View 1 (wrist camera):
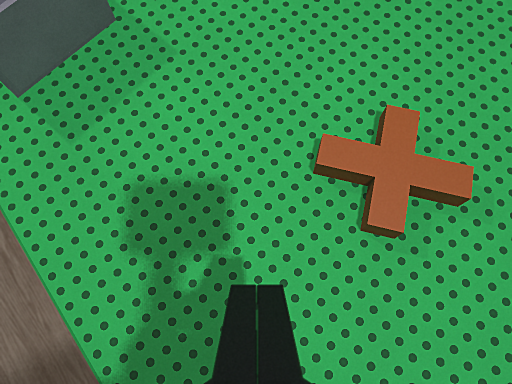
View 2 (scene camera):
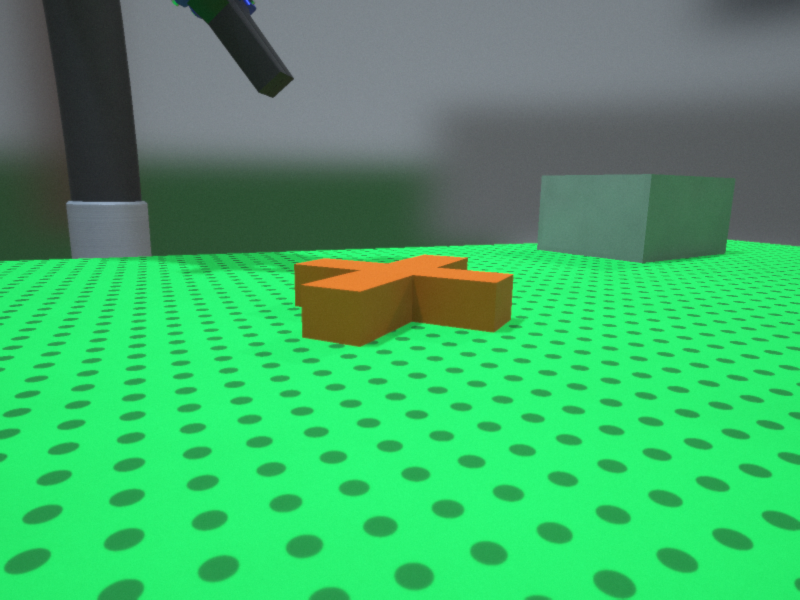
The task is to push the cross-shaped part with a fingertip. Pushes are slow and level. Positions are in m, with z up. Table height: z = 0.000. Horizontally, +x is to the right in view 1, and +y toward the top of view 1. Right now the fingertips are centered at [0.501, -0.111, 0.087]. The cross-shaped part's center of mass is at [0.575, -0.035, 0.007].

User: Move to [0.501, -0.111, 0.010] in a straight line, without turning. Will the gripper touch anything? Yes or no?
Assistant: No
